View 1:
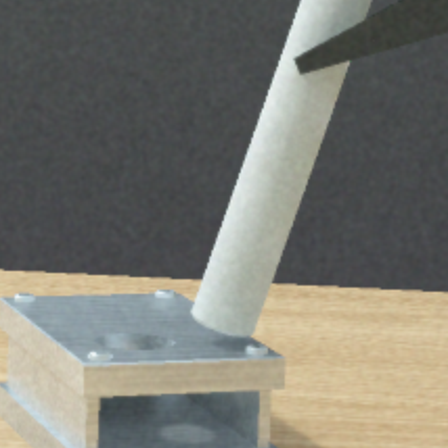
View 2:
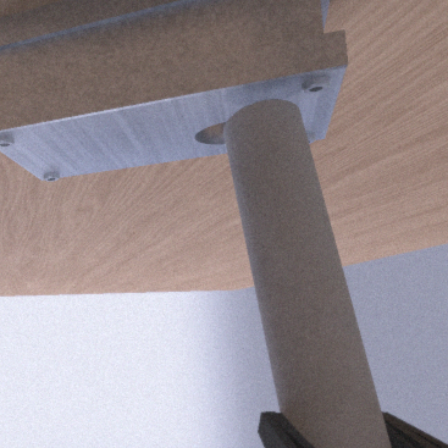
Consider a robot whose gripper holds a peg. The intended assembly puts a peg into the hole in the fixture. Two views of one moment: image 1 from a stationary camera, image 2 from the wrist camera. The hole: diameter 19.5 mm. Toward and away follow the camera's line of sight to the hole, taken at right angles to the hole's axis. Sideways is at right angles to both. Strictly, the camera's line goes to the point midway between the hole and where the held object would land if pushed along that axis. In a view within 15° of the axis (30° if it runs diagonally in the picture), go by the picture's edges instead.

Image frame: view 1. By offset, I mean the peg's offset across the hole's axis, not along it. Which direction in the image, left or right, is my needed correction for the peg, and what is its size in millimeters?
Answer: Left, 21.0 mm
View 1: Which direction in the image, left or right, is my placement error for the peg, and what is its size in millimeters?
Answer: Right, 21.0 mm
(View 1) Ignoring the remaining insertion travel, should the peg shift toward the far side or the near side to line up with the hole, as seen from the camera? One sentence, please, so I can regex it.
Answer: It should shift toward the near side.
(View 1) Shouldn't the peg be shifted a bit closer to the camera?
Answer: Yes
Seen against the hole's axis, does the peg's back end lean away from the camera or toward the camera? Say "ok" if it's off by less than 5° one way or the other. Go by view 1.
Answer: ok
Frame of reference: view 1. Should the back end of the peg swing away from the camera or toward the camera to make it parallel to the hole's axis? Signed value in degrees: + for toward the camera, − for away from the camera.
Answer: -1
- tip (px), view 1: (221, 326)
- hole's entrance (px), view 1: (134, 341)
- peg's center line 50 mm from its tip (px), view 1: (288, 136)
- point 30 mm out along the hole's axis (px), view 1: (139, 220)
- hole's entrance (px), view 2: (233, 132)
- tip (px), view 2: (260, 119)
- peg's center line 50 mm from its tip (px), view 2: (308, 327)
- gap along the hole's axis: 4.4 mm
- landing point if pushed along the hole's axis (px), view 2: (258, 101)
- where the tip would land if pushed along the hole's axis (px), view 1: (220, 344)
